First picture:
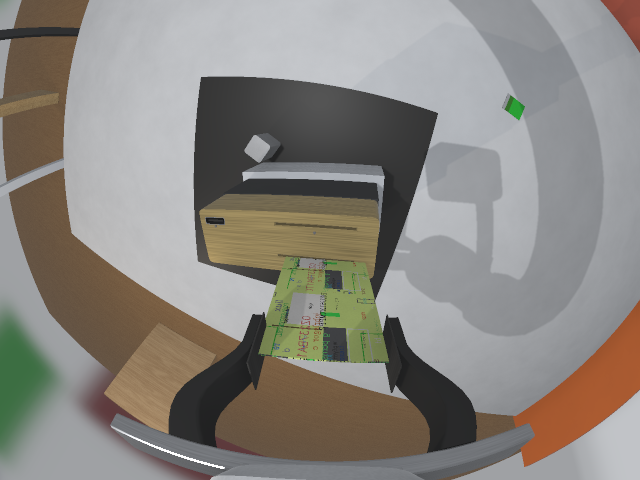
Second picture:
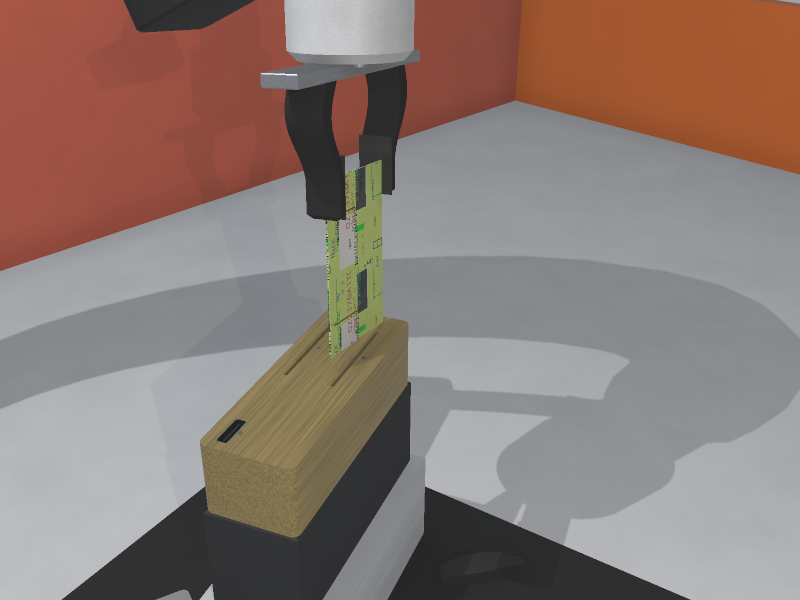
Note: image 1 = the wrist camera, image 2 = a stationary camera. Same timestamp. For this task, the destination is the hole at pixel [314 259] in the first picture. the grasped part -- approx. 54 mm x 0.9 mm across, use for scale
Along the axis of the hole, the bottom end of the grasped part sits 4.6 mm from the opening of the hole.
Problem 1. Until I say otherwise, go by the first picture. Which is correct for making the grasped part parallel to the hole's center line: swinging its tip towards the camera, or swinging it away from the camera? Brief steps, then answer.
Tip at [325, 260]
50 mm back along its center line: [324, 306]
If it were straight, that would be at [310, 310]
The difference has a component of 7.4 px towards the camera
At about 1.42 px/mm, that's 7.4 / 1.42 = 5.2 mm
Its tail end leans asin(5.2 / 50) = 6° that way, so its tip points away from the camera
Answer: towards
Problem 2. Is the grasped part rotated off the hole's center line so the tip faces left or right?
left
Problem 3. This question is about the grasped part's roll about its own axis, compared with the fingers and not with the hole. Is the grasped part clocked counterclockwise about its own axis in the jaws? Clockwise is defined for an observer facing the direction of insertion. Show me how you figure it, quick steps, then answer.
Across its tip, its midline runs from [288, 257] to [363, 263]
Square in the fingers, that would run from [288, 259] to [363, 260]
So it's rolled about 4° clockwise
Answer: no
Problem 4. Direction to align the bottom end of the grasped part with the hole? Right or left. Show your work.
Tip at [325, 260], hole at [314, 259]
Gap along the axis ≈ 4.6 mm
Pushed straight in, it lands at [326, 256]
Its miss has a component of 10.4 px right
Scale that way ≈ 1.44 px/mm
Offset = 10.4 / 1.44 = 7.2 mm
Answer: left
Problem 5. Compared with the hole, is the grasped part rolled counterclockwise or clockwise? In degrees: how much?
clockwise, 4 degrees
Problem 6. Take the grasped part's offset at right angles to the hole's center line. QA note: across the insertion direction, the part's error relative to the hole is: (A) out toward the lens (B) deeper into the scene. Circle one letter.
A
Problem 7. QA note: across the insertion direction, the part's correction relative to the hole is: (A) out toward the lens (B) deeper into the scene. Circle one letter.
B
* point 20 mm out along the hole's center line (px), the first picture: [308, 275]
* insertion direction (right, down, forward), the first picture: [0.16, -0.47, 0.87]
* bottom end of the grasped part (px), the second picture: [357, 339]
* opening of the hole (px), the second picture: [355, 356]
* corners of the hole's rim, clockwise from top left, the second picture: [375, 330], [378, 331], [333, 384], [330, 384]
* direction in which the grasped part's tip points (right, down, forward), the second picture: [0.00, 0.94, 0.33]
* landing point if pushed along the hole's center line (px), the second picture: [357, 347]
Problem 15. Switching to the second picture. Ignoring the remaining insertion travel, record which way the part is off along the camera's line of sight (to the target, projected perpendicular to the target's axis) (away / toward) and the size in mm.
Away, 8.7 mm
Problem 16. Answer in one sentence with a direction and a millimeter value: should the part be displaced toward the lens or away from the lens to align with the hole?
It should be displaced 8.7 mm toward the lens.
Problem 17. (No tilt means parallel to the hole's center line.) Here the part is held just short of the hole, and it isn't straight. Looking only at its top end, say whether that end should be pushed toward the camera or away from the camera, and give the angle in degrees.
Toward the camera, 9°
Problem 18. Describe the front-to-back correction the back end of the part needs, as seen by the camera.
Leaning toward the camera
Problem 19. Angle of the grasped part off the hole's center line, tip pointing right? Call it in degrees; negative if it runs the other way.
0
